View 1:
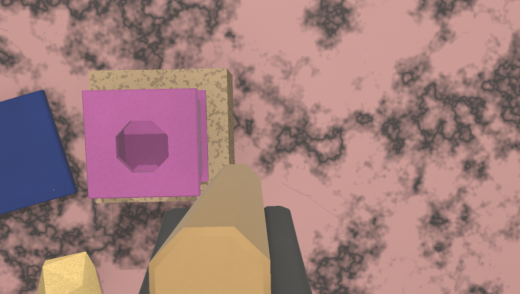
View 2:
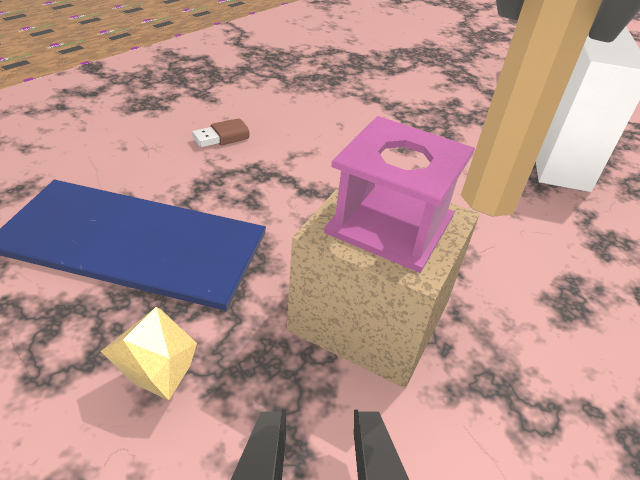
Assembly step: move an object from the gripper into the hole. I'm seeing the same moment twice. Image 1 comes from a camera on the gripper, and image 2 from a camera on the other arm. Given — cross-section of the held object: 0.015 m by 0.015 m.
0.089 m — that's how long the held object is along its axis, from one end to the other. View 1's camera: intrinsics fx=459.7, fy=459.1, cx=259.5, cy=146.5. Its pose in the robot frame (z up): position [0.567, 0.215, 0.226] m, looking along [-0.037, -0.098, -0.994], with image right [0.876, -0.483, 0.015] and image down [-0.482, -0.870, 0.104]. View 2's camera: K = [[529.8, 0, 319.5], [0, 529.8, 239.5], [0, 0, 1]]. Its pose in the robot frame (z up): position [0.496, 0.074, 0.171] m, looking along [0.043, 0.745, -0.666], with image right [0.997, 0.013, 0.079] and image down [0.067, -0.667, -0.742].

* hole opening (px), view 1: (142, 146)
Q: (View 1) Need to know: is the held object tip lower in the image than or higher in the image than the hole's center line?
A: lower
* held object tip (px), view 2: (488, 202)
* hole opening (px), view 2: (405, 154)
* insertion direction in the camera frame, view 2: [-0.08, 0.74, 0.67]
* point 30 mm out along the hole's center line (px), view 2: (425, 64)
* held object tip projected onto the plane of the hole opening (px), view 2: (485, 209)
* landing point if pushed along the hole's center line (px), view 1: (237, 185)
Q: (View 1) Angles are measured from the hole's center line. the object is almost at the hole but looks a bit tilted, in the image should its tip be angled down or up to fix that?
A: its tip should be angled up.
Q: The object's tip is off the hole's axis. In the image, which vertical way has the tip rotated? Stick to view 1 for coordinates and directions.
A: Down
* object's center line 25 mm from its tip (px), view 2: (518, 121)
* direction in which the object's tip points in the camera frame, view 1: [-0.01, -0.05, 1.00]
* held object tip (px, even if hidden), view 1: (236, 187)
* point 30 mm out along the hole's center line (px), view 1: (113, 158)
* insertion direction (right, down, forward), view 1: [-0.02, -0.10, 0.99]
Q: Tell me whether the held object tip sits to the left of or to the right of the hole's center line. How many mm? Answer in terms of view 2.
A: 27 mm right
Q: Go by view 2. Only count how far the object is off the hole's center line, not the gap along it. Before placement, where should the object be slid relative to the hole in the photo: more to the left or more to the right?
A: It should be slid more to the left.
